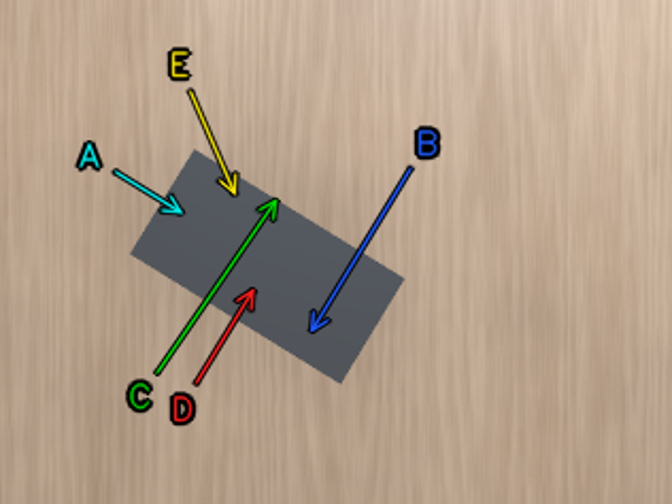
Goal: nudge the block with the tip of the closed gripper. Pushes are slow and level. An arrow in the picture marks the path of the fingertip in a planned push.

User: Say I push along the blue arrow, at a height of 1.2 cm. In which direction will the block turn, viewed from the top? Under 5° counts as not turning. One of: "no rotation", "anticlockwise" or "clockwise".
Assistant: clockwise
